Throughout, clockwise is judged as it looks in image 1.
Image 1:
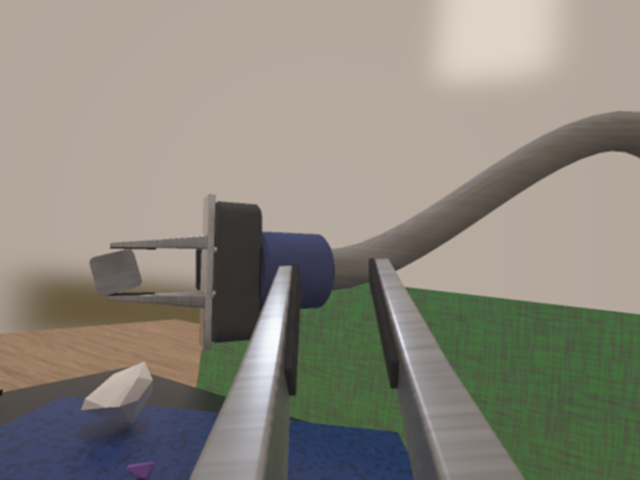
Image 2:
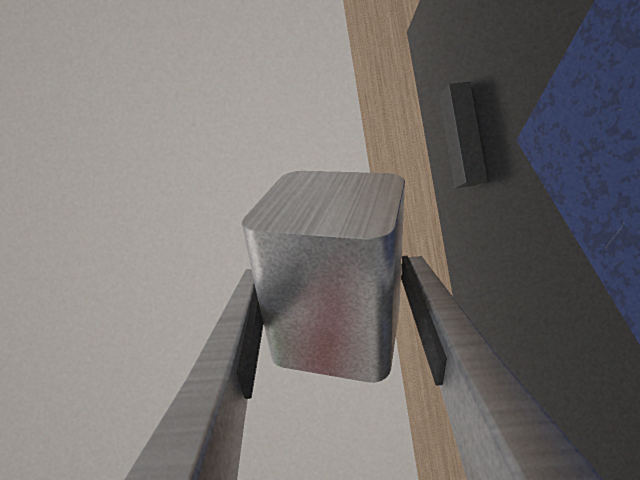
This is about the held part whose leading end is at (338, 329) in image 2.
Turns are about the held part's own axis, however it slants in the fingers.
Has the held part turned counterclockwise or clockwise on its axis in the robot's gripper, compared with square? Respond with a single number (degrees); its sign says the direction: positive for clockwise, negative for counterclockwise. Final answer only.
-16
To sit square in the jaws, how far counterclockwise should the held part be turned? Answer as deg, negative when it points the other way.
-16
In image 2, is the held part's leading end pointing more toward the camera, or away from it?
away
